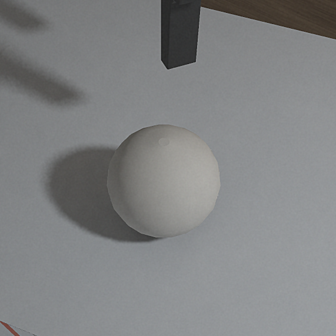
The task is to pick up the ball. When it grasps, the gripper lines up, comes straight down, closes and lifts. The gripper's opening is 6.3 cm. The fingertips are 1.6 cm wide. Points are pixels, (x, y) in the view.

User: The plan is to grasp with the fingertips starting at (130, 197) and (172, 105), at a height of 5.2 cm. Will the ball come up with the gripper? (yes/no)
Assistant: no
